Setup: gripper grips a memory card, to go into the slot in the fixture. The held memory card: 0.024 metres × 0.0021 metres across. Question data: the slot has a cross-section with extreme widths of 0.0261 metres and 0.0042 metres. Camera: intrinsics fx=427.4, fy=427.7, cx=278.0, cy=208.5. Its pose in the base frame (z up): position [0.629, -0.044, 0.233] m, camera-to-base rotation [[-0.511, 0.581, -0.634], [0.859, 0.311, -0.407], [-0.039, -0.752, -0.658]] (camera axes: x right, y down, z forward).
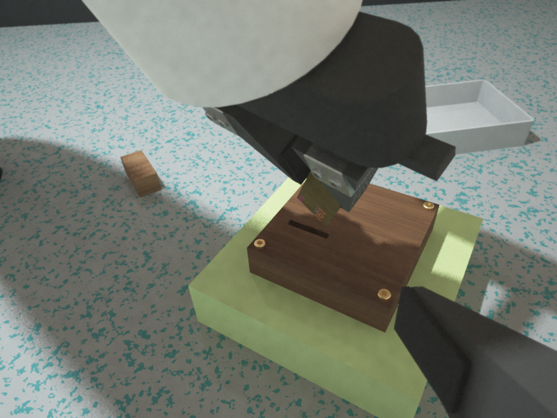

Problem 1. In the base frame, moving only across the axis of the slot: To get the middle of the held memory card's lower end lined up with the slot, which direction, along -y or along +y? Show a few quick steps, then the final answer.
Move right ≈ -2.4 mm, along [-0.45, 0.89, 0.00]
Move to the far side ≈ 2.5 mm, along [-0.89, -0.45, 0.00]
y: -2.4 × 0.89 + 2.5 × -0.45 = -3.3 mm
=> -y

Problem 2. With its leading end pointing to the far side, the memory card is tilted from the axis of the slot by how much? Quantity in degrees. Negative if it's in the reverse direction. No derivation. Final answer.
11

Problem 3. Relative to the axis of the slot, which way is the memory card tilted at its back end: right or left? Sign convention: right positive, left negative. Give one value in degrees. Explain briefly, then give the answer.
Leading end at (312, 211)
20 mm back along its center line: (325, 189)
If it were straight, that would be at (313, 183)
The difference has a component of 12.1 px right
At about 1.89 px/mm, that's 12.1 / 1.89 = 6.4 mm
Its back end leans asin(6.4 / 20) = 19° that way, so its leading end points left
=> 19

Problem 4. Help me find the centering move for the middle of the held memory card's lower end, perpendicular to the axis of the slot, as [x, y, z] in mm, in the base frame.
[-1.1, -3.3, 0.0]

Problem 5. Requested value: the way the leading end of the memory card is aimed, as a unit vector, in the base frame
[-0.02, -0.37, -0.93]

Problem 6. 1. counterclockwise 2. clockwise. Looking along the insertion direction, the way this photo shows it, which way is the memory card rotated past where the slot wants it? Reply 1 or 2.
2

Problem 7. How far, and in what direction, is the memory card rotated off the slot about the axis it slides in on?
13 degrees clockwise

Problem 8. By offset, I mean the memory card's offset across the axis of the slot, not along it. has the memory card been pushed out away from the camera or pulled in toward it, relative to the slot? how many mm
pulled in toward the camera, 2.5 mm

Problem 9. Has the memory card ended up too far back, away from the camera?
No

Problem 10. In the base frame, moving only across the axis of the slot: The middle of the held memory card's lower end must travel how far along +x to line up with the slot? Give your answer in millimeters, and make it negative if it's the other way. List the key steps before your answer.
Move right ≈ -2.4 mm, along [-0.45, 0.89, 0.00]
Move to the far side ≈ 2.5 mm, along [-0.89, -0.45, 0.00]
x: -2.4 × -0.45 + 2.5 × -0.89 = -1.1 mm
=> -1.1
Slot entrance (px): (308, 228)
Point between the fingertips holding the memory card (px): (328, 186)
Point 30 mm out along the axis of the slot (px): (308, 188)
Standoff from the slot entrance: 15.5 mm
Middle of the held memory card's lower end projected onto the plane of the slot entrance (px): (312, 231)
